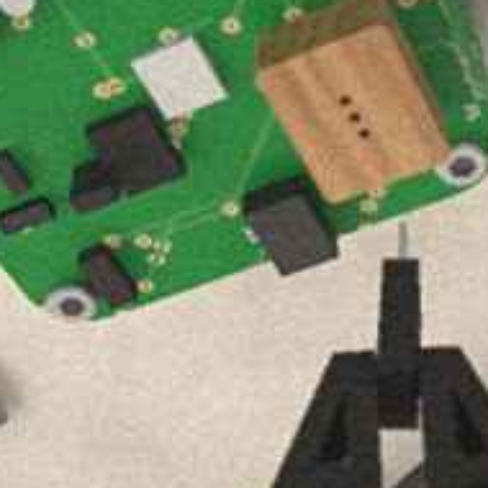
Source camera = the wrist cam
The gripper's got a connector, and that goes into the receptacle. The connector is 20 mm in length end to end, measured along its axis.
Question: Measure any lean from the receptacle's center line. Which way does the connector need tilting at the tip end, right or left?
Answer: Left
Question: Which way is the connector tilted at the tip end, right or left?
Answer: Right
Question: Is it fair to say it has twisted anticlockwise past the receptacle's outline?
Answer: No
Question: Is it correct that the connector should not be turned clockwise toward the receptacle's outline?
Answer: Yes
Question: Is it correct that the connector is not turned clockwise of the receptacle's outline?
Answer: No
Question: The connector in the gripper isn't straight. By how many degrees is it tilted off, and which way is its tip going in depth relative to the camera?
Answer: 2.4°, tip toward the camera
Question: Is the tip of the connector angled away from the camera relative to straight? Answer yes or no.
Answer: no
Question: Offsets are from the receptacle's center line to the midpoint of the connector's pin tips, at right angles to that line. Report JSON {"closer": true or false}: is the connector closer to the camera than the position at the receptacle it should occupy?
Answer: {"closer": false}
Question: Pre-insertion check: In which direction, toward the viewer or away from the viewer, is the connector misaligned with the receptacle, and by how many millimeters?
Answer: Away from the viewer, 3.2 mm
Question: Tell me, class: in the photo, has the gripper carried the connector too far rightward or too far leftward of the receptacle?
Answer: It has carried it too far rightward.
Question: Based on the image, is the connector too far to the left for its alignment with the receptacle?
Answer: No
